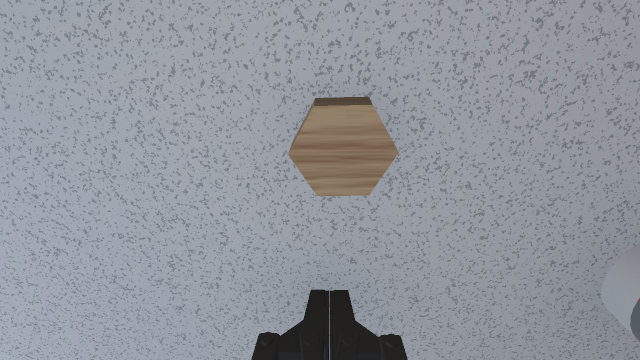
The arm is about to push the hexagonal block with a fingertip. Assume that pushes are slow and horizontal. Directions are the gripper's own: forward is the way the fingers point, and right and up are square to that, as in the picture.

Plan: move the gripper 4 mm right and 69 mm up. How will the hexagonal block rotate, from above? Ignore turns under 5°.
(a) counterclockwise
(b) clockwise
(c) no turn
c

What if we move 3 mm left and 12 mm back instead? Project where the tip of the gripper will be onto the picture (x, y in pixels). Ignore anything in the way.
[322, 326]

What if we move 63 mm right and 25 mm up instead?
[485, 261]
